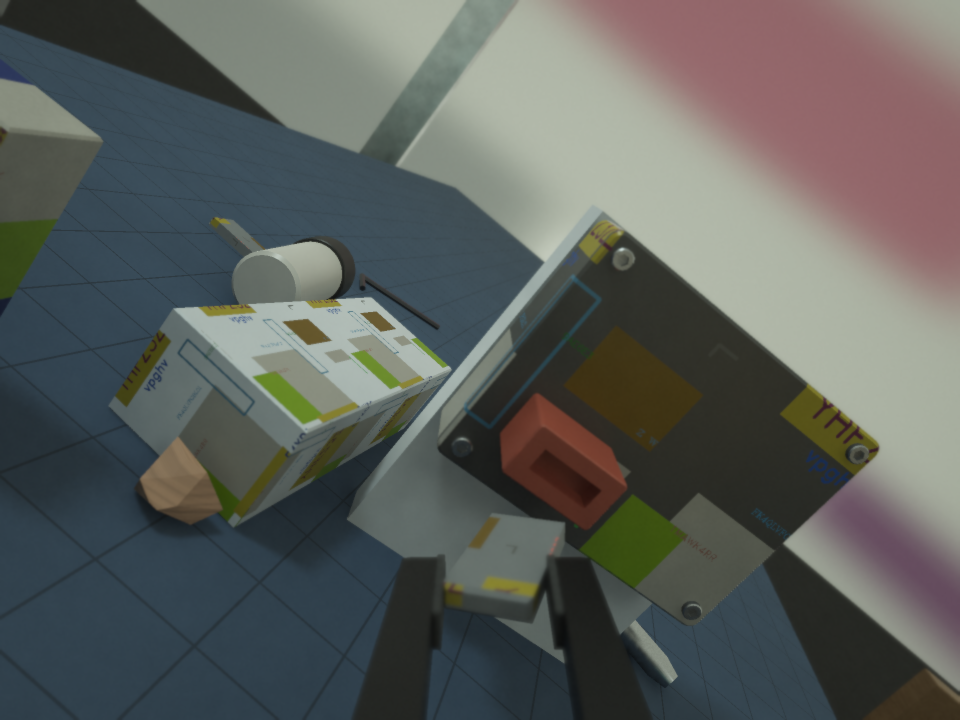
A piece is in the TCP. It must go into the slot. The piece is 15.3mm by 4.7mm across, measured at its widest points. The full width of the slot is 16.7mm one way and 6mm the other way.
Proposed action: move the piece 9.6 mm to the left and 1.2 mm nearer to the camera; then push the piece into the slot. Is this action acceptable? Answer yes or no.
No. That move goes the wrong way. Swing the piece's back end 14 degrees to the right and 12 degrees further from the camera, pivoting on its tip. Twist it 38 degrees clockwise, as seen from its back end. Move the piece 9.6 mm to the right and 1.2 mm nearer to the camera. Then guide it straight in.
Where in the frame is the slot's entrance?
(565, 479)
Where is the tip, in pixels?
(528, 527)
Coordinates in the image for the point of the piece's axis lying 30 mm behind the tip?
(489, 597)
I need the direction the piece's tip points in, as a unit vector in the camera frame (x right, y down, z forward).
[0.28, -0.16, 0.95]
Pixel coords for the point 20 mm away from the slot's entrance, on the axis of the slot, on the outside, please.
(577, 527)
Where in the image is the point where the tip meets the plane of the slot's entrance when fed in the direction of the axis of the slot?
(524, 491)
